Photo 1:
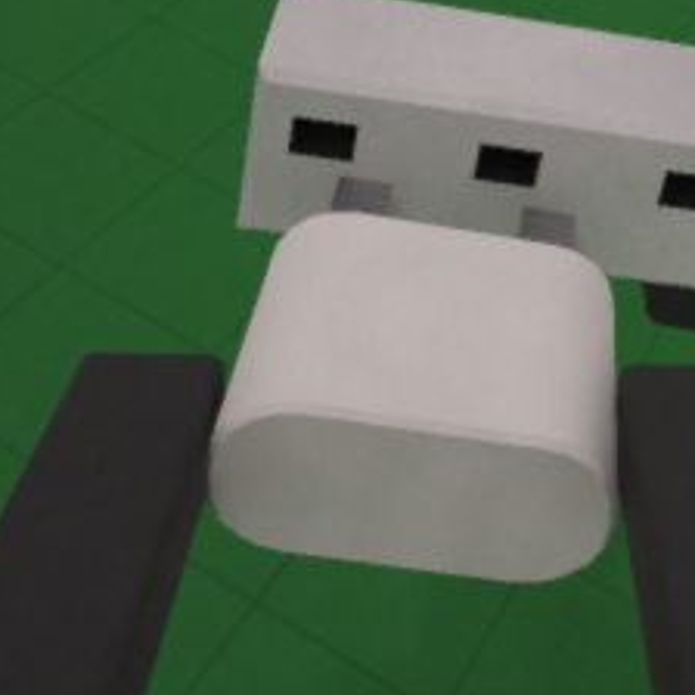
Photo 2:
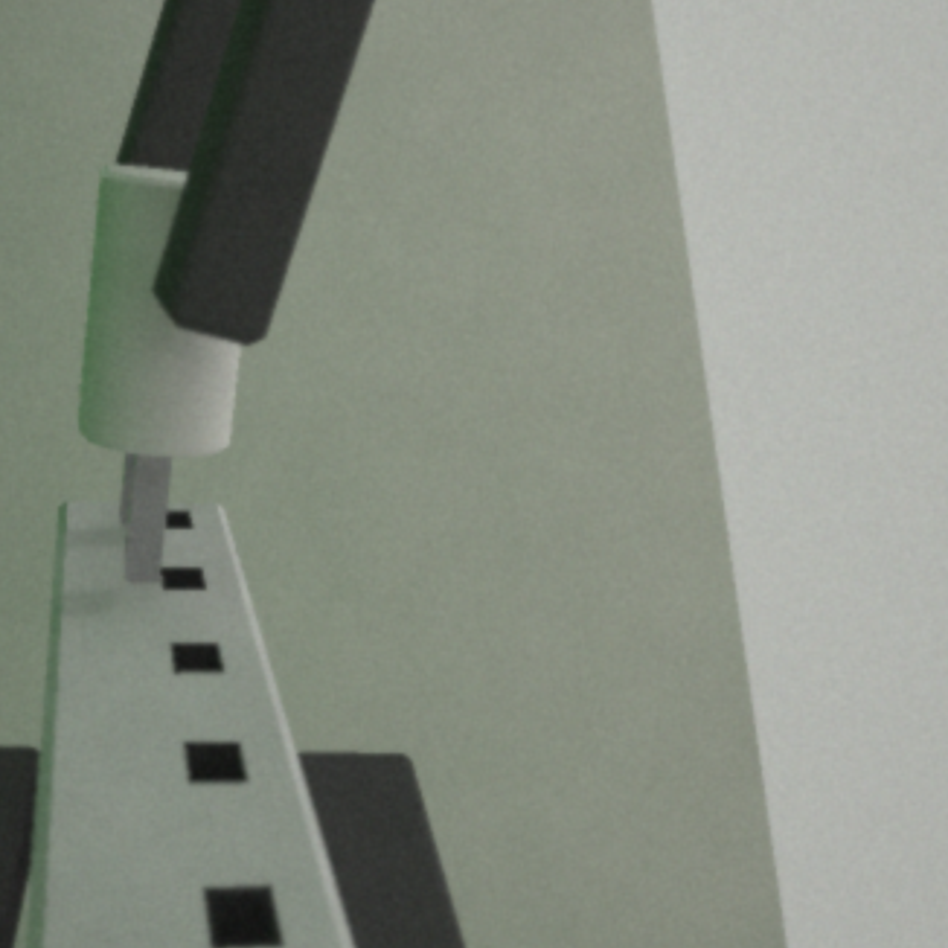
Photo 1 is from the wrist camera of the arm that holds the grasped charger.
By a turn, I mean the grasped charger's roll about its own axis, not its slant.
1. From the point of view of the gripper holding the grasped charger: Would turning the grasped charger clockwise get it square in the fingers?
No
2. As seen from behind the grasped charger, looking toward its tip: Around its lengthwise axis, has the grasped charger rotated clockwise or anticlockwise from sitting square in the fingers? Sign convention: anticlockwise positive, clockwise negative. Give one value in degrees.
-6
